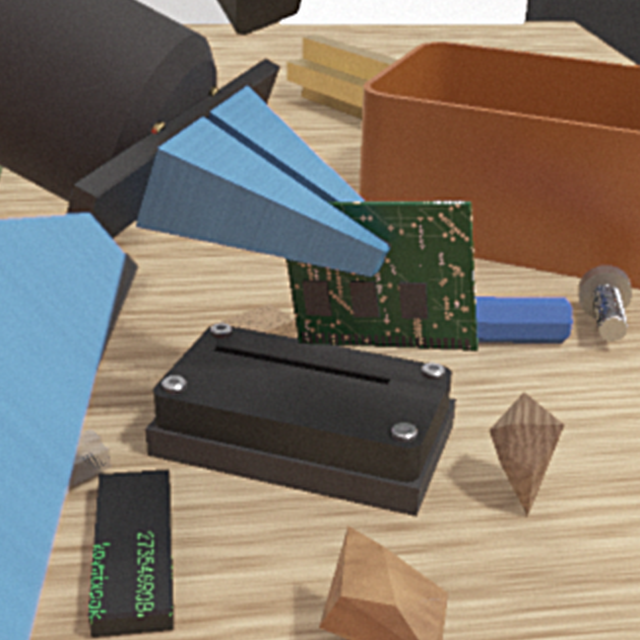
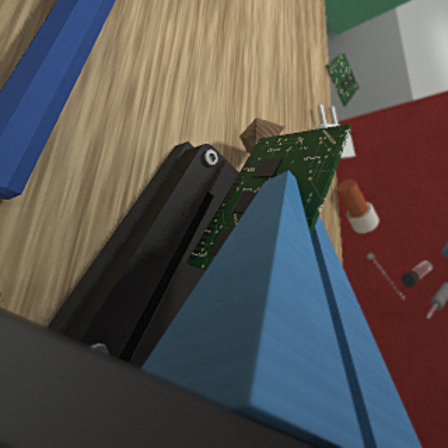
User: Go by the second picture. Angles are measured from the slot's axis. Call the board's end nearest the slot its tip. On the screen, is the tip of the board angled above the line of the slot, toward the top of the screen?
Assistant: Yes
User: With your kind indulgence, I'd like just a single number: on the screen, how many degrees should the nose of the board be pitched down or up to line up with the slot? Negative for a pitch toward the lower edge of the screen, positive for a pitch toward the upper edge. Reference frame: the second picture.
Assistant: -7°
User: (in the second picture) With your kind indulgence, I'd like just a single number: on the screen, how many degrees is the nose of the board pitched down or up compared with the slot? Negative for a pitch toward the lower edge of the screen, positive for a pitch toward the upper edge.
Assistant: +7°
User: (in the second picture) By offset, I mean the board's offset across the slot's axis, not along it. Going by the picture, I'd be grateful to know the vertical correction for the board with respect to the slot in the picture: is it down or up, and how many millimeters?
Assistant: Down, 21.4 mm
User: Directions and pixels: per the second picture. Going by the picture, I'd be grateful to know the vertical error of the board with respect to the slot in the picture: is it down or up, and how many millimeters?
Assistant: Up, 21.4 mm
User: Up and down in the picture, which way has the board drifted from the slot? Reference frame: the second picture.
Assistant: Up
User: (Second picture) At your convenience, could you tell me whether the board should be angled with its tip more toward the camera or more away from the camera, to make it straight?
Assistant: Toward
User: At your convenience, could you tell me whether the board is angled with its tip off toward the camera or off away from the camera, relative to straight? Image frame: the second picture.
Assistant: Away
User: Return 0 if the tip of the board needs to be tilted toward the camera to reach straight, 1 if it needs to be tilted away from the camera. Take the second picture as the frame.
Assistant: 0
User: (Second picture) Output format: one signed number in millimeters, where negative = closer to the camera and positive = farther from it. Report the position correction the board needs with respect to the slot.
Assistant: -14.4
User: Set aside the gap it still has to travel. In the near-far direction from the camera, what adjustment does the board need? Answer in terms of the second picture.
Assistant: Move it nearer the camera.
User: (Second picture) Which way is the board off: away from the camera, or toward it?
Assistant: away
